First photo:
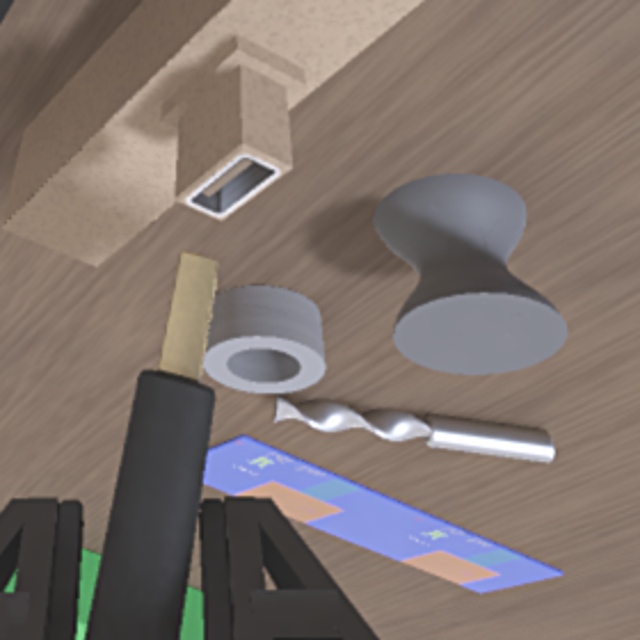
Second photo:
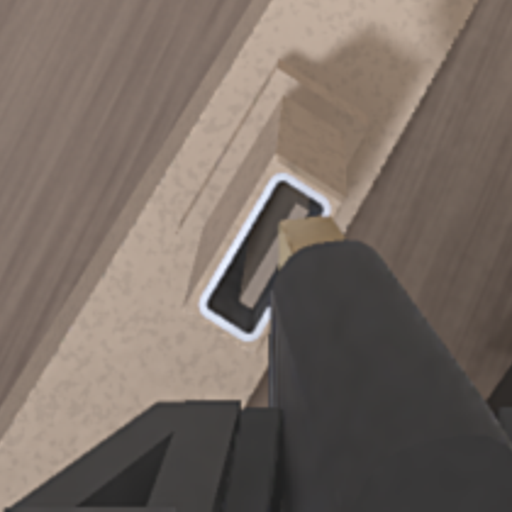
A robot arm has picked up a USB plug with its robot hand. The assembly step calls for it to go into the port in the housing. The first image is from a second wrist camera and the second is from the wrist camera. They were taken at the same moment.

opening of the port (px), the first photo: (231, 186)
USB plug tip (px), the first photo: (199, 266)
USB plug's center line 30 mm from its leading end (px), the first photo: (139, 607)
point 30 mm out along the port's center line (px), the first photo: (234, 470)
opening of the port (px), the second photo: (265, 255)
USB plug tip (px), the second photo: (306, 305)
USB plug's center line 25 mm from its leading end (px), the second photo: (371, 471)
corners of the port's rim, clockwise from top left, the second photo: (279, 176), (326, 206), (251, 336), (203, 306)
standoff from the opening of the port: 9.7 mm
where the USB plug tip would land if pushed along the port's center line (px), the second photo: (308, 233)
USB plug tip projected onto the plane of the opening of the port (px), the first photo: (201, 192)
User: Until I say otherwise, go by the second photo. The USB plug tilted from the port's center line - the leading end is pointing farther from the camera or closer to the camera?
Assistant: farther
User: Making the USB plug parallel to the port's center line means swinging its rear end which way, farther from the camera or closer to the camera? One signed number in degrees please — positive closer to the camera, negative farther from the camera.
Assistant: -16
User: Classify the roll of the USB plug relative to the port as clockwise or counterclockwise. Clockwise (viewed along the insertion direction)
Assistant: counterclockwise
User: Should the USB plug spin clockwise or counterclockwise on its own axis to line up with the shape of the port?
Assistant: clockwise
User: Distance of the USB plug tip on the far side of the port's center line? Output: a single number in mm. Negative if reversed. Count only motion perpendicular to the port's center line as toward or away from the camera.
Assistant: -2.0
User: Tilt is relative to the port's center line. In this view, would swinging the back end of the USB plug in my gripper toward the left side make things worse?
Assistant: No
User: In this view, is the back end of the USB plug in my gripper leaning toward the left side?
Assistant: No
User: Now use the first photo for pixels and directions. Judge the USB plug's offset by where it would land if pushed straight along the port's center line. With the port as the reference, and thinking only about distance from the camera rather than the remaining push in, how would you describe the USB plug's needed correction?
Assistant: Closer to the camera
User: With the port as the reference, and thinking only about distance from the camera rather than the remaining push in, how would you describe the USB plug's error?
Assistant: Further from the camera than the target
